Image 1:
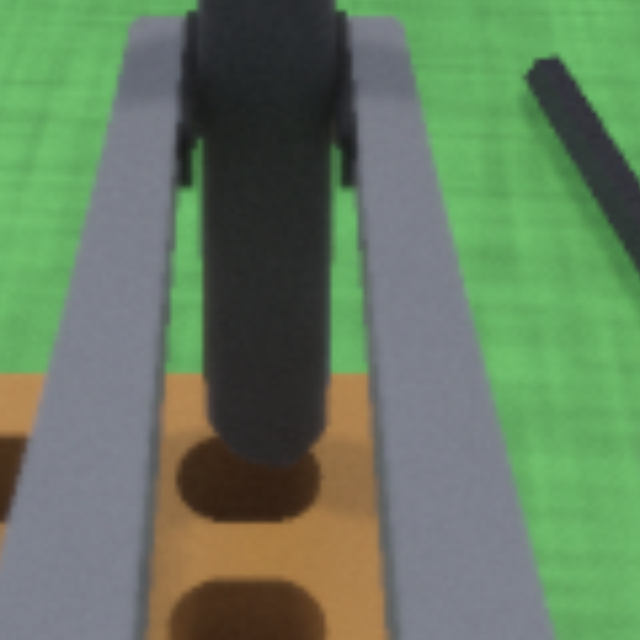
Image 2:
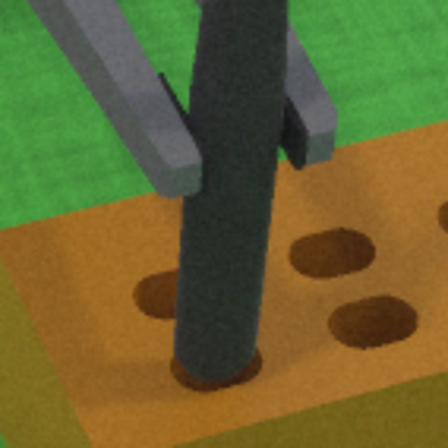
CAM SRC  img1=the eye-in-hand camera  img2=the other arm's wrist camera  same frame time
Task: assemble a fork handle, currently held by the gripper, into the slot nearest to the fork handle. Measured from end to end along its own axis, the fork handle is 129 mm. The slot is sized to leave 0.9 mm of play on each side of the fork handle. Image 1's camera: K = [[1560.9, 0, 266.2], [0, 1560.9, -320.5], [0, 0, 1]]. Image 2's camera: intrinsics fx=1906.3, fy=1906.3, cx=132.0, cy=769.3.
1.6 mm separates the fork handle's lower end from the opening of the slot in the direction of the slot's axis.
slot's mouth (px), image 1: (248, 477)
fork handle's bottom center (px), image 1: (266, 443)
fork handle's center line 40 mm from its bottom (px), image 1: (266, 83)
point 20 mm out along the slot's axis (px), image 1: (247, 308)
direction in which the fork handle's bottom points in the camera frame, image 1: [0.00, 0.92, 0.40]
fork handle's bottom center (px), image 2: (212, 369)
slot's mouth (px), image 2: (216, 363)
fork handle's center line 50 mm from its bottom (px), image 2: (240, 58)
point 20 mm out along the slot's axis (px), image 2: (226, 253)
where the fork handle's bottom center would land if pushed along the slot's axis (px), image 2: (211, 377)
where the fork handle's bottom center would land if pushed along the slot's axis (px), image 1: (266, 456)

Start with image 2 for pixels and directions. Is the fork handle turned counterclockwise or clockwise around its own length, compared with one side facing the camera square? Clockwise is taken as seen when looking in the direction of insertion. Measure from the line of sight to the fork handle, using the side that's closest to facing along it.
counterclockwise

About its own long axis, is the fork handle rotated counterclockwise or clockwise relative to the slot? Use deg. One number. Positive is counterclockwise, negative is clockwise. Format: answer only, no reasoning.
-14

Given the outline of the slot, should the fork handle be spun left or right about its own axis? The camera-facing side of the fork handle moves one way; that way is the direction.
right

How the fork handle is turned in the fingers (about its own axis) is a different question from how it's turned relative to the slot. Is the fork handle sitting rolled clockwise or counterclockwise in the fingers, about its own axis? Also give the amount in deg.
clockwise, 14°

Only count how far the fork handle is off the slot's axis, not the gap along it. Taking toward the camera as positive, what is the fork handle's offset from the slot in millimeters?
2.6 mm

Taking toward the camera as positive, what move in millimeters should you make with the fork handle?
-2.6 mm
